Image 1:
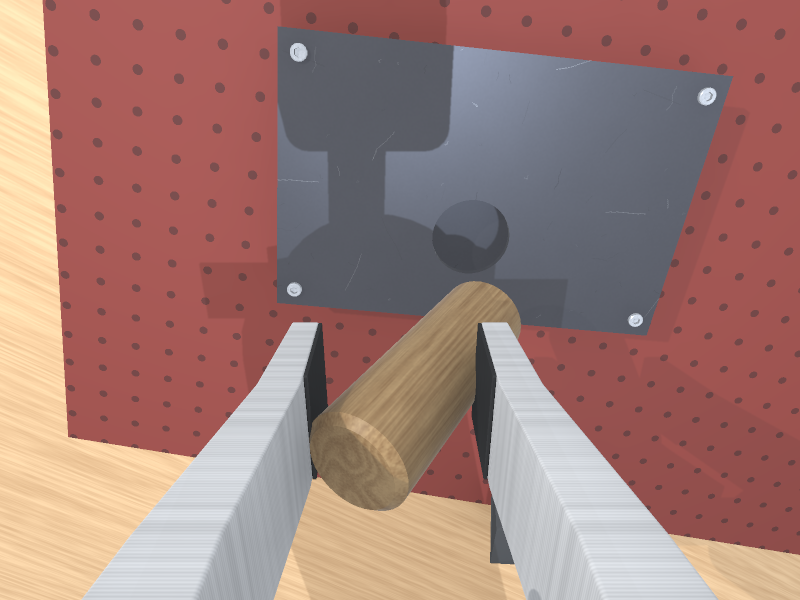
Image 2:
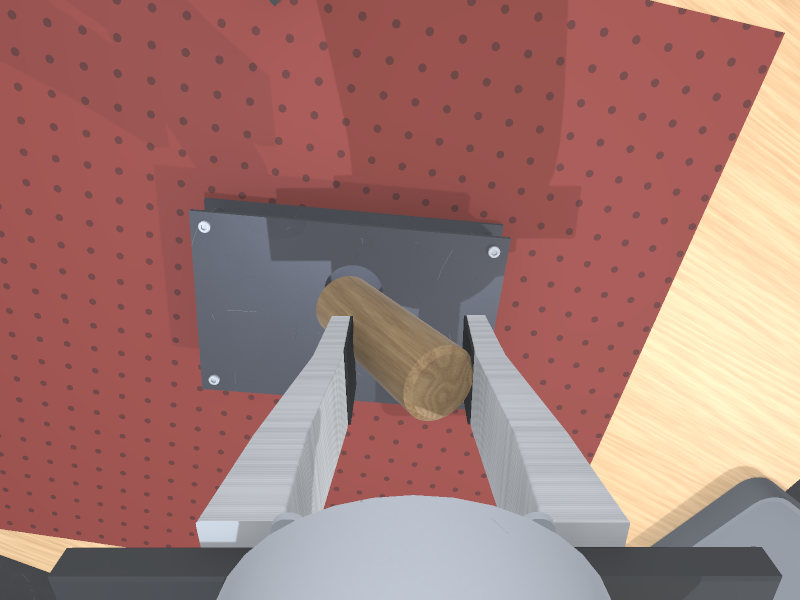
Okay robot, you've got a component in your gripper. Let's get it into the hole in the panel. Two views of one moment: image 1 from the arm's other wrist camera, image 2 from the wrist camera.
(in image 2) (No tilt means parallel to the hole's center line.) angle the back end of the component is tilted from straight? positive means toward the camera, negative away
+10°

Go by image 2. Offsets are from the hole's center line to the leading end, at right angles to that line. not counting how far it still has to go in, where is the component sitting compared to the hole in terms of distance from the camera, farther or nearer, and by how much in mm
nearer, 9.7 mm

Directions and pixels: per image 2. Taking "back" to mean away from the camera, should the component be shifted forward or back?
back

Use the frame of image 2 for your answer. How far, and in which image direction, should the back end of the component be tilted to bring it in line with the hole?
28° to the left
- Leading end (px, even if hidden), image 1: (483, 316)
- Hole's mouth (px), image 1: (470, 237)
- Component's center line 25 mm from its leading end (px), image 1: (440, 365)
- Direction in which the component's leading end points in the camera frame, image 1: [0.49, -0.41, 0.77]
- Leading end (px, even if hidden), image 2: (343, 304)
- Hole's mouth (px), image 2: (353, 292)
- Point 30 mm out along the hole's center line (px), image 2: (346, 328)
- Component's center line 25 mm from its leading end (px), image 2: (378, 332)
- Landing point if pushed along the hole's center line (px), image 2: (351, 268)
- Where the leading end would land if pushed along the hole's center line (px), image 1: (469, 269)

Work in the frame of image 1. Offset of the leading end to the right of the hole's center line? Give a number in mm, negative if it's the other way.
-3.3

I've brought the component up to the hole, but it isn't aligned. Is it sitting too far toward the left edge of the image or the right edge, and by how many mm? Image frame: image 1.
The left edge, 3.3 mm
